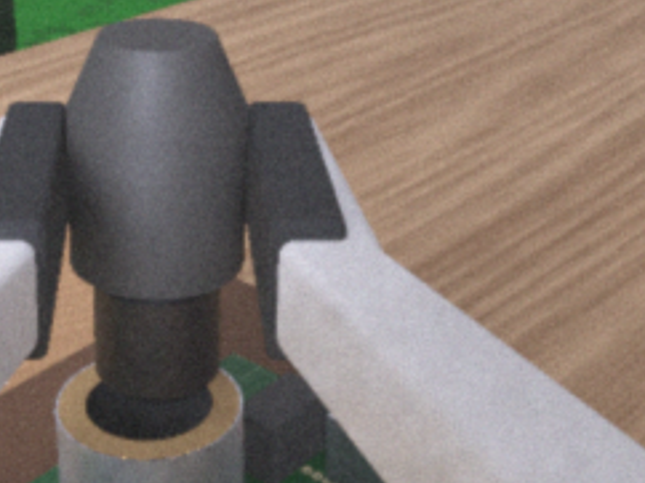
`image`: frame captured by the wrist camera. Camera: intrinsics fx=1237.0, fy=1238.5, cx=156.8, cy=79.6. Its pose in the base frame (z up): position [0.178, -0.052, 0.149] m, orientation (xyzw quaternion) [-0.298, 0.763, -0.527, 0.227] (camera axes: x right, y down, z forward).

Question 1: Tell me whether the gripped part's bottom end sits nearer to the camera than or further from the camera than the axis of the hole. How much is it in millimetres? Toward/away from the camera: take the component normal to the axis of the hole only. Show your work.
Tip at (157, 380), hole at (148, 402)
Gap along the axis ≈ 1.5 mm
Pushed straight in, it lands at (157, 392)
Its miss has a component of 9.4 px further from the camera
Scale that way ≈ 5.67 px/mm
Offset = 9.4 / 5.67 = 1.7 mm
=> further, 1.7 mm
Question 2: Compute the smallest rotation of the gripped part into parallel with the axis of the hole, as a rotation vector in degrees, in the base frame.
[-2, 0, 0]
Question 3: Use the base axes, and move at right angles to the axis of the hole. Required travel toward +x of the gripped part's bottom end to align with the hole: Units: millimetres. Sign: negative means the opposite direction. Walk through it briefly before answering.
Move to the right ≈ -0.9 mm, along [-0.70, -0.71, 0.00]
Move further from the camera ≈ -1.6 mm, along [0.71, -0.70, 0.00]
x: -0.9 × -0.7 + -1.6 × 0.71 = -0.5 mm
=> -0.5
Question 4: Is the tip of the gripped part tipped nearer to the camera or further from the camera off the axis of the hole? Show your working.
Tip at (157, 380)
30 mm back along its center line: (157, 105)
If it were straight, that would be at (146, 108)
The difference has a component of 3.0 px further from the camera
At about 3.82 px/mm, that's 3.0 / 3.82 = 0.8 mm
Its top leans asin(0.8 / 30) = 2° that way, so its tip points nearer to the camera
=> nearer
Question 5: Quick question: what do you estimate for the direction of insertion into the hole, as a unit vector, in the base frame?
[0.00, 0.00, -1.00]
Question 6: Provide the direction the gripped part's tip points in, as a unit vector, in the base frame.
[0.00, 0.04, -1.00]
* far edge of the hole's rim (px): (147, 366)
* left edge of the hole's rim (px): (84, 405)
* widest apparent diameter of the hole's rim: 128 px
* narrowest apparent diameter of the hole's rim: 75 px
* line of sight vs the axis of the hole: 55°
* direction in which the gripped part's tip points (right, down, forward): [0.00, 0.95, 0.32]
